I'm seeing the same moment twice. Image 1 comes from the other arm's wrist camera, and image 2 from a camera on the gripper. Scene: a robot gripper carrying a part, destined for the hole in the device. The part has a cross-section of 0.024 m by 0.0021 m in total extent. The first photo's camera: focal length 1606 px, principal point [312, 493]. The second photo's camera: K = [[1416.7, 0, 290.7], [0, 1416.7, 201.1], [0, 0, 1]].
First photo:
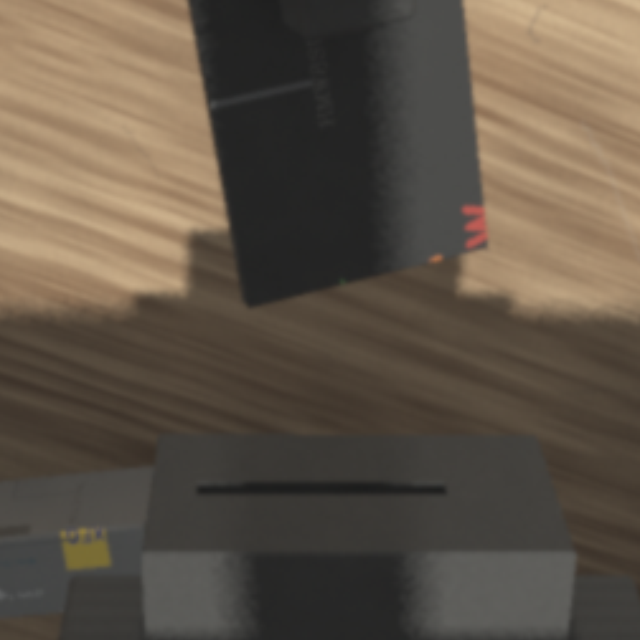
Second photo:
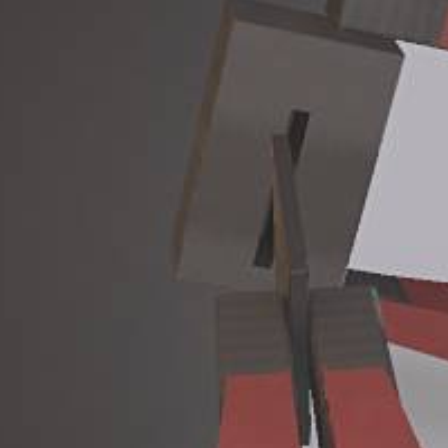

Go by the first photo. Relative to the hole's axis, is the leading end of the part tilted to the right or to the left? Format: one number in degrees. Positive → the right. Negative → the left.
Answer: 9

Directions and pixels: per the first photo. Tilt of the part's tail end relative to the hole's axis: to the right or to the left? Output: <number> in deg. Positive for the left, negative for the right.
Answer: 9

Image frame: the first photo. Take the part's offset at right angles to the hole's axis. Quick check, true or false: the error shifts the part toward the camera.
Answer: False

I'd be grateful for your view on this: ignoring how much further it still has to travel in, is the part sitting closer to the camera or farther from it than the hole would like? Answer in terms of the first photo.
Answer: farther

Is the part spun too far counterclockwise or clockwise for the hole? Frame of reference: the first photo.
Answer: Counterclockwise

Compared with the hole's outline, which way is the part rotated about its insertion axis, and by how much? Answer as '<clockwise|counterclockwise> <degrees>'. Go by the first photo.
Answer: counterclockwise 15
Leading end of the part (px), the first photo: [366, 275]
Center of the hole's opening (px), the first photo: [321, 488]
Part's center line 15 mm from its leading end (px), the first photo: [344, 120]
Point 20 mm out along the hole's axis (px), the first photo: [324, 299]
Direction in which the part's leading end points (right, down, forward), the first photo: [0.15, 0.86, 0.48]
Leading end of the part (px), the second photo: [281, 215]
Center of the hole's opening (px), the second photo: [280, 190]
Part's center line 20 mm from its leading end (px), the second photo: [292, 301]
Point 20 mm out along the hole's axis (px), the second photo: [294, 243]
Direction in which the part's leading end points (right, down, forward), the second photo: [-0.07, -0.50, 0.86]
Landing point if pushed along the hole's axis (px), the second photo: [268, 161]
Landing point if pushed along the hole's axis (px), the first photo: [360, 474]

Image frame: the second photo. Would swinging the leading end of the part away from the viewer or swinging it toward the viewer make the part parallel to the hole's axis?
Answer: Away

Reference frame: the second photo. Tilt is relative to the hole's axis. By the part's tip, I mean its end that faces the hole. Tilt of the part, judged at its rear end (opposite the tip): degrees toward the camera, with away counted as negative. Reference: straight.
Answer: -9°
